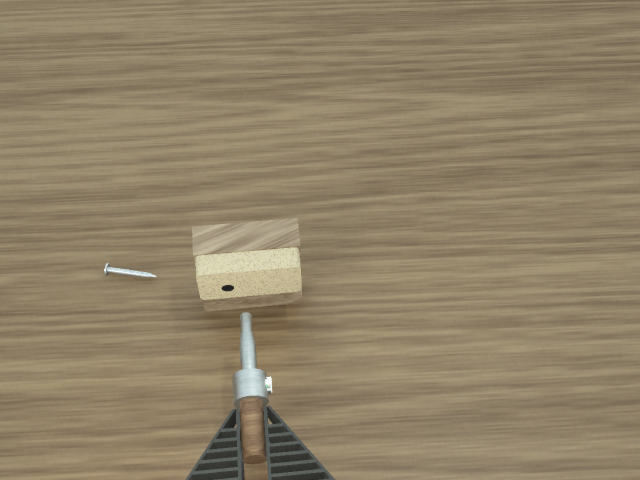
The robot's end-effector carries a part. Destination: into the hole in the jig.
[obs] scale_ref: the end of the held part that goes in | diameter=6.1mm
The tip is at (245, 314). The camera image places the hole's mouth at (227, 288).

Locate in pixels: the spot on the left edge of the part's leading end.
(239, 315)

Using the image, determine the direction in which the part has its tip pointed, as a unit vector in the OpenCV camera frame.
[-0.10, -0.82, 0.56]

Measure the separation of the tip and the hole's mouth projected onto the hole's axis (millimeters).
17.5 mm

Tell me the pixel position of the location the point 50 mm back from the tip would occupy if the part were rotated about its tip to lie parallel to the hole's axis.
(251, 400)

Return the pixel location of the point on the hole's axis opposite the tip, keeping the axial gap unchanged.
(229, 316)

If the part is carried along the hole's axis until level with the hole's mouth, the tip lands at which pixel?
(243, 287)

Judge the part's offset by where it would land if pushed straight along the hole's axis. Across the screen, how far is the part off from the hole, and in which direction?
8.7 mm to the right

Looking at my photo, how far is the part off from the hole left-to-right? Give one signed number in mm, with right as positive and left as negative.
+8.7 mm

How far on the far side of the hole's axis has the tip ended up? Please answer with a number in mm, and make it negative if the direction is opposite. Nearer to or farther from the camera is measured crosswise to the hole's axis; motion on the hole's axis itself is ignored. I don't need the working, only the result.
0.0

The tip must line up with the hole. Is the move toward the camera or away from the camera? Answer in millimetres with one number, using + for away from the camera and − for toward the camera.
0.0
